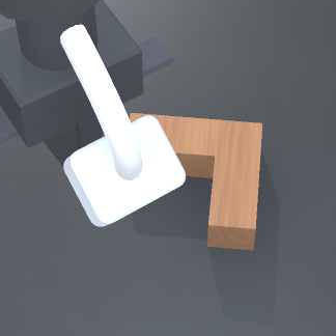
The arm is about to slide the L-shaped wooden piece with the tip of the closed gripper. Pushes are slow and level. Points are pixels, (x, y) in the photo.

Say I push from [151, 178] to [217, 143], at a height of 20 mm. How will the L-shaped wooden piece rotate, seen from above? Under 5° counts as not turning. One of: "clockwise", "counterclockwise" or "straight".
clockwise

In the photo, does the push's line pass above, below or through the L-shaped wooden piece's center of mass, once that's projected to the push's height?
Above it

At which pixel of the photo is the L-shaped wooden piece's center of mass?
[208, 167]
